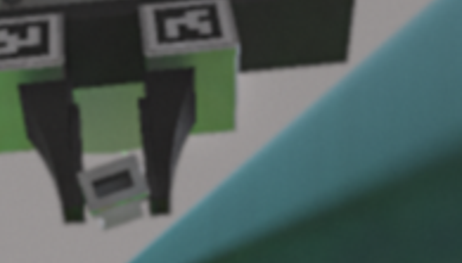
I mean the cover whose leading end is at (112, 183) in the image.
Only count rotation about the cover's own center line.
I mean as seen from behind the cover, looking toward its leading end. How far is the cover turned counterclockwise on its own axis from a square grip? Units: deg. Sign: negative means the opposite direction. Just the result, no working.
-14

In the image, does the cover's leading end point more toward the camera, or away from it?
Toward
